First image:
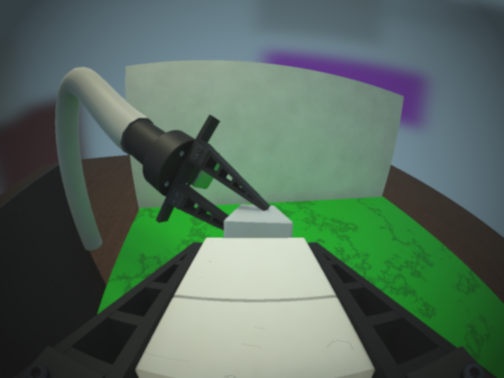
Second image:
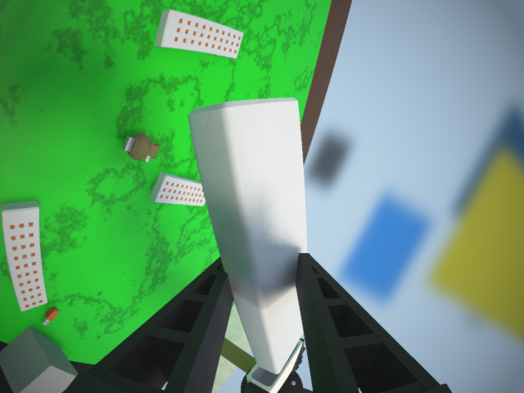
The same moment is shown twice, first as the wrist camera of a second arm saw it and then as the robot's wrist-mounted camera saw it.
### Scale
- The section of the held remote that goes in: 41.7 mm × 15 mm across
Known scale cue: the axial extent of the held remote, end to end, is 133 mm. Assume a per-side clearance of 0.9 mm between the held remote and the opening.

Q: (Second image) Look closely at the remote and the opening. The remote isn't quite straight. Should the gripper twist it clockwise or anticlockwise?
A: clockwise

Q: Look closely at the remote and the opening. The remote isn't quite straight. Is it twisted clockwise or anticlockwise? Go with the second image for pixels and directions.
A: anticlockwise

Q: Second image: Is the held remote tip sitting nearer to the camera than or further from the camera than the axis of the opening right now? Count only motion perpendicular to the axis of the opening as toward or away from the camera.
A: Further

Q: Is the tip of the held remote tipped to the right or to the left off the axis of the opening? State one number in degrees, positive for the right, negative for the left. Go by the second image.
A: 8.7

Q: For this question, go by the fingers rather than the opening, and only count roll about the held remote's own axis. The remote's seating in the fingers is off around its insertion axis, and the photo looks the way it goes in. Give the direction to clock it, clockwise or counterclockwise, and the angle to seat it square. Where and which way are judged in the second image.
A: counterclockwise, 29.1°

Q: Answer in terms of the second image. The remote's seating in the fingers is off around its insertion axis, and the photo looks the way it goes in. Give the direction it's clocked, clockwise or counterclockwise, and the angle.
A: clockwise, 29.1°

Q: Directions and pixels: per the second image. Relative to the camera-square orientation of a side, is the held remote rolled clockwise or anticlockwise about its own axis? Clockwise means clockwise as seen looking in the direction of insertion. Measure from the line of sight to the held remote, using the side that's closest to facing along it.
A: Clockwise

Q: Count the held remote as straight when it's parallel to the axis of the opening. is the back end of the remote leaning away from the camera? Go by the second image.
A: yes

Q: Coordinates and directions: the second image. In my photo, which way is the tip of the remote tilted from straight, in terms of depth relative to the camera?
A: Toward the camera
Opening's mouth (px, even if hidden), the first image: [255, 257]
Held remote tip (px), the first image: [258, 232]
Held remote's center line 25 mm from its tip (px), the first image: [257, 225]
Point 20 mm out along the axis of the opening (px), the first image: [255, 241]
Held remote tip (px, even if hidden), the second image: [283, 345]
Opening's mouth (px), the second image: [276, 359]
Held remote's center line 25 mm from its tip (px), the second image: [280, 324]
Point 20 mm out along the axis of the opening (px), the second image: [277, 349]
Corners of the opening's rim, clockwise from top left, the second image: [281, 332], [300, 342], [270, 388], [249, 376]
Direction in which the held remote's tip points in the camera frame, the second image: [0.12, 0.90, 0.42]
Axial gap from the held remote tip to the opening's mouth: 27.3 mm
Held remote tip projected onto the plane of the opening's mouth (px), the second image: [280, 359]
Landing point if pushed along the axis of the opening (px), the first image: [259, 252]
